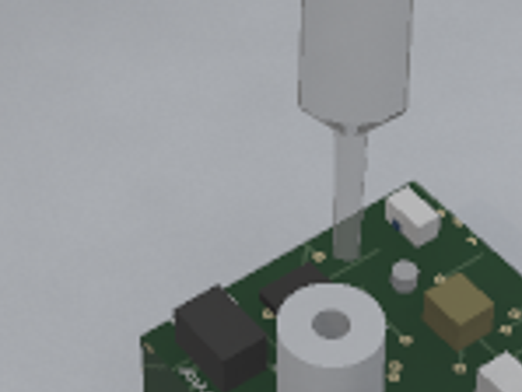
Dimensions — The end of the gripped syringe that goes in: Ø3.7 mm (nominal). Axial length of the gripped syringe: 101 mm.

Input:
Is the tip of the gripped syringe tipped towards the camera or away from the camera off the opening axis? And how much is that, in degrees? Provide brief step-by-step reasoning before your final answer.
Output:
Tip at [345, 255]
20 mm back along its center line: [353, 91]
If it were straight, that would be at [349, 132]
The difference has a component of 53.1 px away from the camera
At about 6.44 px/mm, that's 53.1 / 6.44 = 8.2 mm
Its top leans asin(8.2 / 20) = 24° that way, so its tip points towards the camera
So: Towards, 24°
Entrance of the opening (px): [331, 324]
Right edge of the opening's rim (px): [350, 325]
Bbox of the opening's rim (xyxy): [311, 309, 350, 339]
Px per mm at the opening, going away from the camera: 6.6
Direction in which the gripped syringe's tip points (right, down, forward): [0.01, 0.94, 0.34]
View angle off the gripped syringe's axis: 66°
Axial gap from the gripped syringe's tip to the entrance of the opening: 11.4 mm
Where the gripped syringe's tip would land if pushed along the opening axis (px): [343, 319]
